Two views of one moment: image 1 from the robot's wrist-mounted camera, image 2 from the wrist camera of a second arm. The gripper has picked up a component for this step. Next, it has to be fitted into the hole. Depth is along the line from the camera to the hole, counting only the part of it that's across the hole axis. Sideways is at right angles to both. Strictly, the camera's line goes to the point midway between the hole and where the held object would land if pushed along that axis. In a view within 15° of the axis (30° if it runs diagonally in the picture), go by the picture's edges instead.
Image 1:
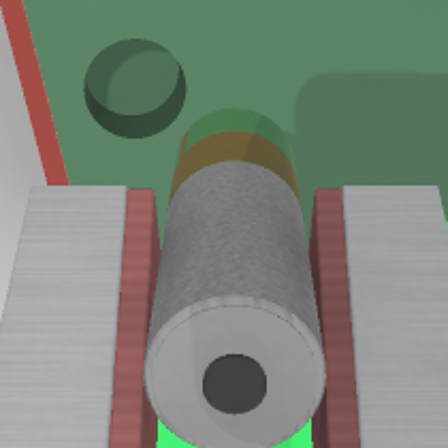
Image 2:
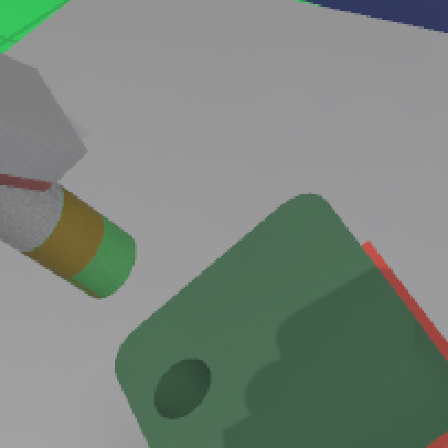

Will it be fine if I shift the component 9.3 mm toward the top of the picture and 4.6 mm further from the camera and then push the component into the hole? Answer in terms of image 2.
No. That move goes the wrong way. Swing the component's tail end 8° toward the top of the picture, pivoting on its leading end. Shift the component 9.3 mm toward the bottom of the picture and 4.6 mm further from the camera. Then push it straight in.
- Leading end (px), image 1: [234, 163]
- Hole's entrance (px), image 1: [135, 89]
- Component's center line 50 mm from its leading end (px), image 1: [234, 379]
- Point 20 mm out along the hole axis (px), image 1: [141, 122]
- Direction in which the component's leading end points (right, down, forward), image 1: [0.00, -0.36, 0.93]
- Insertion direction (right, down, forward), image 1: [-0.13, -0.31, 0.94]
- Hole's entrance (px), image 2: [182, 388]
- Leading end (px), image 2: [111, 266]
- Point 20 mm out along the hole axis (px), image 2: [129, 342]
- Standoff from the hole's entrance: 39.4 mm
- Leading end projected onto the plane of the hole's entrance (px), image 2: [219, 366]
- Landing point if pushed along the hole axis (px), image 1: [202, 89]

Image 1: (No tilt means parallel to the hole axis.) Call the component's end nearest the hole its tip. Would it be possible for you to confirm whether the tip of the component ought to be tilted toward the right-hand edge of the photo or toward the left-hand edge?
It ought to be tilted toward the left-hand edge.
